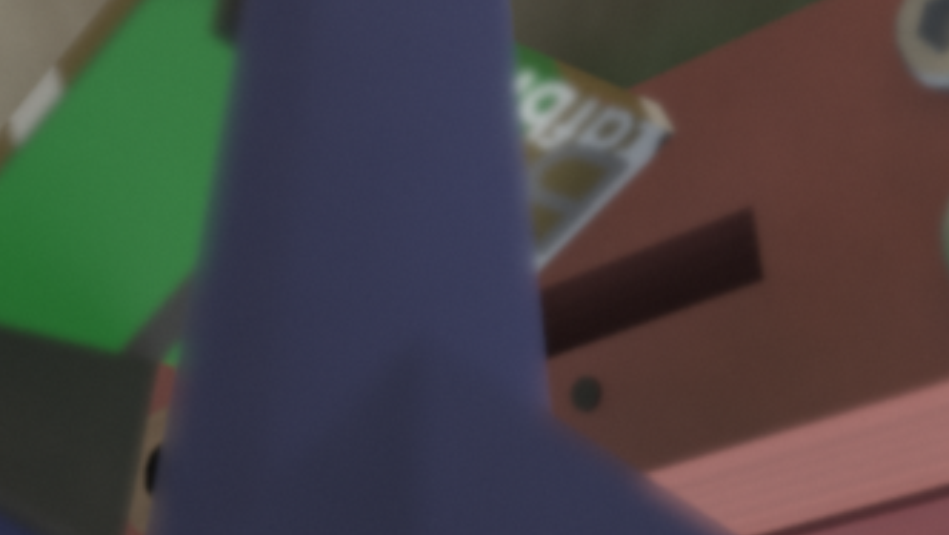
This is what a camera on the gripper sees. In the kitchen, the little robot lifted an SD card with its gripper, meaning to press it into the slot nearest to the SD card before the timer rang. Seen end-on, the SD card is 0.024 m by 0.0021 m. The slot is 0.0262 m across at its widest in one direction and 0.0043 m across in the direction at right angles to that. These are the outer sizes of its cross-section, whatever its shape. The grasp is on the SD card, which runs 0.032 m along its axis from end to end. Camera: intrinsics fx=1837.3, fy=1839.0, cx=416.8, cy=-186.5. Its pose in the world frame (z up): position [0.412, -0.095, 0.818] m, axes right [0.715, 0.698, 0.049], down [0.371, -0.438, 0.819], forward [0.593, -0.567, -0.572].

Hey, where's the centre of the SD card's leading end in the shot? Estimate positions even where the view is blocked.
x=523, y=266
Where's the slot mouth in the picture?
x=579, y=310
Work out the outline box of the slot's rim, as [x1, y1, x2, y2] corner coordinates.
[422, 205, 764, 404]
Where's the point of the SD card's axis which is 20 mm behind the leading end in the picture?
x=243, y=174
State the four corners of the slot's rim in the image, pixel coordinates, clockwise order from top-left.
x=422, y=336, x=752, y=205, x=764, y=280, x=425, y=404
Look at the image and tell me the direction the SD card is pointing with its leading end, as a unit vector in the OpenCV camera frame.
[0.71, 0.37, 0.59]
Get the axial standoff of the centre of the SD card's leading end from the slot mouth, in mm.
8.5
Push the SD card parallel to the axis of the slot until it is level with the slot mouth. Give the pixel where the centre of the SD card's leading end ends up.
x=624, y=300
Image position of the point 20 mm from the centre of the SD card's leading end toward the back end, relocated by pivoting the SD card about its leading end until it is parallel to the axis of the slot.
x=243, y=174
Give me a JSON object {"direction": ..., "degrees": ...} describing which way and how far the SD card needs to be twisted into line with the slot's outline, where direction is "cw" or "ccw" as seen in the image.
{"direction": "cw", "degrees": 23}
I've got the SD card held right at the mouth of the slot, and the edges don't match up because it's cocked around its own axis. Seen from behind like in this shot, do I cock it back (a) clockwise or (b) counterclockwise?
a
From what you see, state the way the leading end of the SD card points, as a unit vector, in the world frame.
[1.00, 0.00, 0.00]
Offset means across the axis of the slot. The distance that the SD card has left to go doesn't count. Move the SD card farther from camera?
Yes
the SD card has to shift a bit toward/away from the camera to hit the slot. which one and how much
away, 3.1 mm
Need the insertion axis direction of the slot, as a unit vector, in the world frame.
[1.00, 0.00, 0.00]
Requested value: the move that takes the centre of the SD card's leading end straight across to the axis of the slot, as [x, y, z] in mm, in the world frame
[0.0, -3.4, -0.4]
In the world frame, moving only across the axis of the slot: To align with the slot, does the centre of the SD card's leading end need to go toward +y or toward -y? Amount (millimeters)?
3.4 mm -y
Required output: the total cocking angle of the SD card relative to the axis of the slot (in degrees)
0
